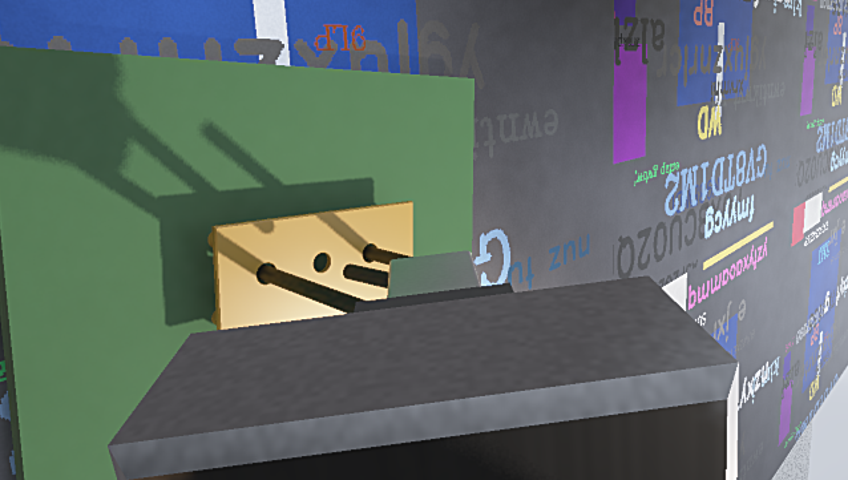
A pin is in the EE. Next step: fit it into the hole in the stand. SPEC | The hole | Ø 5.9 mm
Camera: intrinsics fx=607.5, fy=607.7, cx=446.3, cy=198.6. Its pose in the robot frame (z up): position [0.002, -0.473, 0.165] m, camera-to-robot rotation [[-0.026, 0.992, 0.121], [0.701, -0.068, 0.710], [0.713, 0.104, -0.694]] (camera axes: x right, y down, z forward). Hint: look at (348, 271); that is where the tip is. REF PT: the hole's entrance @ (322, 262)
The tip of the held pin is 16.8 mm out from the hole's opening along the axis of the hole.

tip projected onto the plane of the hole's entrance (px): (313, 260)
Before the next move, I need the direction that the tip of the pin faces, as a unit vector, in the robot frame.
[0.02, -0.09, -1.00]
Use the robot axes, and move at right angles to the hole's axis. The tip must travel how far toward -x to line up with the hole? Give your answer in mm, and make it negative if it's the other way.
-1.1
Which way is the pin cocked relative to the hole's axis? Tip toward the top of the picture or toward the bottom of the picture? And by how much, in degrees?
3° down
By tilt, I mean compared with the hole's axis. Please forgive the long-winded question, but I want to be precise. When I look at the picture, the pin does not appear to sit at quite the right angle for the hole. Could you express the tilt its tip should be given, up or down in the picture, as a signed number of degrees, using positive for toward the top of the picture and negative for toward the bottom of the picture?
+3°
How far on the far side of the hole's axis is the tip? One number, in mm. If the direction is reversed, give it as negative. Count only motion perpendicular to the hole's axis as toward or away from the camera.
-3.3
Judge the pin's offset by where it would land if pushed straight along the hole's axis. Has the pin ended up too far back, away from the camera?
No
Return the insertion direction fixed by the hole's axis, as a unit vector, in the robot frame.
[0.00, 0.00, -1.00]
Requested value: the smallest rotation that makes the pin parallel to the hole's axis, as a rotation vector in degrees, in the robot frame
[5, 1, 0]
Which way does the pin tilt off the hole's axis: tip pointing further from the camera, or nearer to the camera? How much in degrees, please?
4° nearer
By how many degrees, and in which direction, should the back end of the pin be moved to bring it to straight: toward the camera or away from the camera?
4°, toward the camera
